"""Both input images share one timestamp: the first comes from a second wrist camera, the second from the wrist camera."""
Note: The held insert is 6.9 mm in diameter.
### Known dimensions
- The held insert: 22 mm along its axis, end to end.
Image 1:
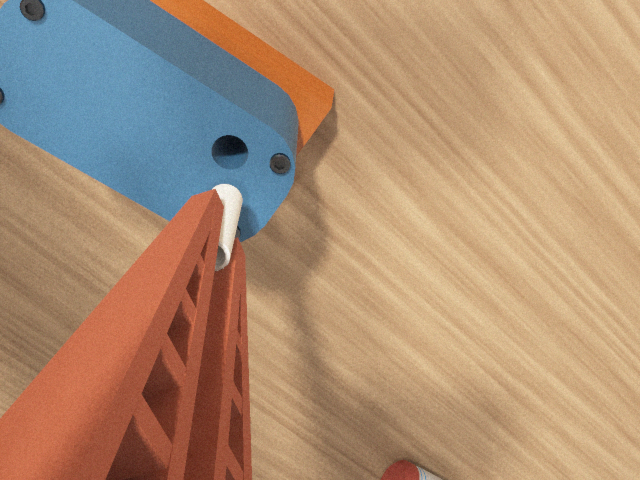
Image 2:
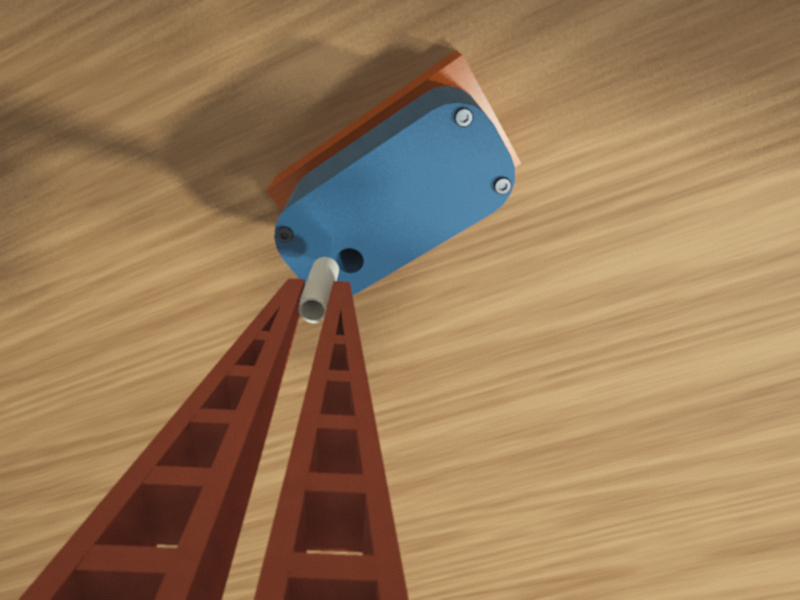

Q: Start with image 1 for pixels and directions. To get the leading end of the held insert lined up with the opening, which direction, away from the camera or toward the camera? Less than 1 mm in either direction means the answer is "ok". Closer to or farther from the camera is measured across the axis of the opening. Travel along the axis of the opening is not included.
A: Toward
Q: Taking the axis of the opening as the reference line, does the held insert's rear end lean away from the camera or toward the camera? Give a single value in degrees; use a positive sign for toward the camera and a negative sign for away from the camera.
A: -1
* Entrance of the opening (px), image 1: [229, 152]
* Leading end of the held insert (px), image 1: [225, 199]
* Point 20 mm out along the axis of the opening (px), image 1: [218, 192]
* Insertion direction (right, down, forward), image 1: [-0.01, -0.49, 0.87]
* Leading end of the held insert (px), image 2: [325, 269]
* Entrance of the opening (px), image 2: [350, 260]
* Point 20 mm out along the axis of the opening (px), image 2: [344, 294]
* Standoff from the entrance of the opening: 10.4 mm
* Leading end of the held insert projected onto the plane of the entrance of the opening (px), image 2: [329, 252]
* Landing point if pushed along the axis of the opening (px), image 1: [231, 178]
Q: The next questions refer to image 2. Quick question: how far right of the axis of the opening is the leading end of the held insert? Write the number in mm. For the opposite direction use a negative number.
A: -5.9
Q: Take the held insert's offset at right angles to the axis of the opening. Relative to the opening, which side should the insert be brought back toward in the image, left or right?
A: Right
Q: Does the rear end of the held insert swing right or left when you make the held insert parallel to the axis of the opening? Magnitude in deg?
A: 1° right
